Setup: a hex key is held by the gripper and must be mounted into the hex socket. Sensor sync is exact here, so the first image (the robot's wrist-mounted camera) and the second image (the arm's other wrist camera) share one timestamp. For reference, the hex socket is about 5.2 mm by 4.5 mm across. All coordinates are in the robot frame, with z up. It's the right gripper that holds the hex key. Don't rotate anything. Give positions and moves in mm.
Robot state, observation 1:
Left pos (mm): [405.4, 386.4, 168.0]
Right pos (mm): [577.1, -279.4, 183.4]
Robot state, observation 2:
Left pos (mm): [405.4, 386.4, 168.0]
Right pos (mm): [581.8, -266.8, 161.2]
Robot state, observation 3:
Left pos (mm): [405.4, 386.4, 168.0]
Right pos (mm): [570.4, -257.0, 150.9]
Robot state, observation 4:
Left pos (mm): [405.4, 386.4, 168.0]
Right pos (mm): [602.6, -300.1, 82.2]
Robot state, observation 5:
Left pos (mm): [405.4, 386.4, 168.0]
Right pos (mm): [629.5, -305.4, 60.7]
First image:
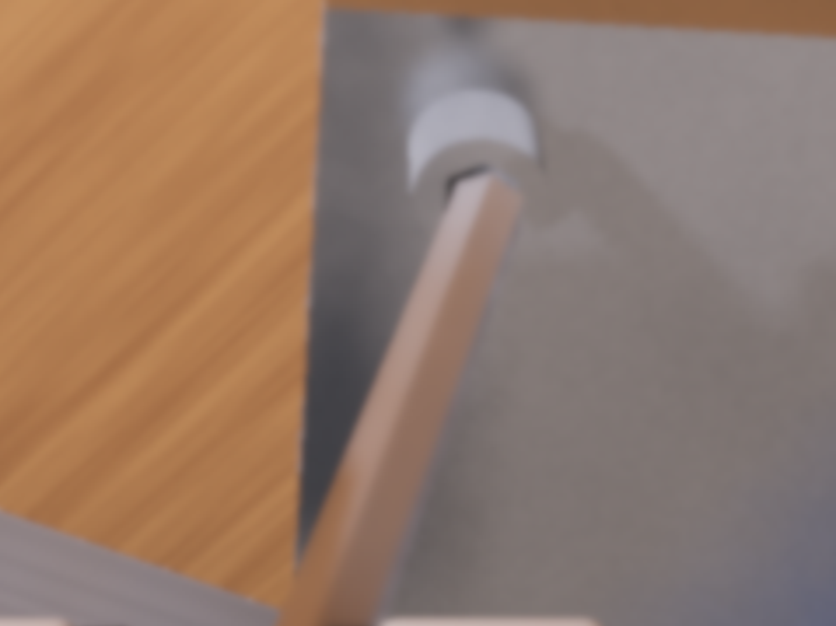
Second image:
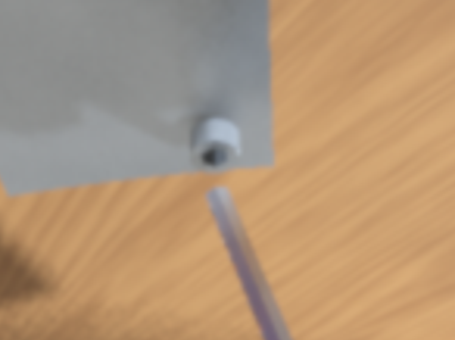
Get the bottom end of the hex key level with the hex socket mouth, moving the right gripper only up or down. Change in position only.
[0.0, 0.0, -5.4]
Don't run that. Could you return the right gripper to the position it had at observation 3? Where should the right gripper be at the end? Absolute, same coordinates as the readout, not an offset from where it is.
[570.4, -257.0, 150.9]
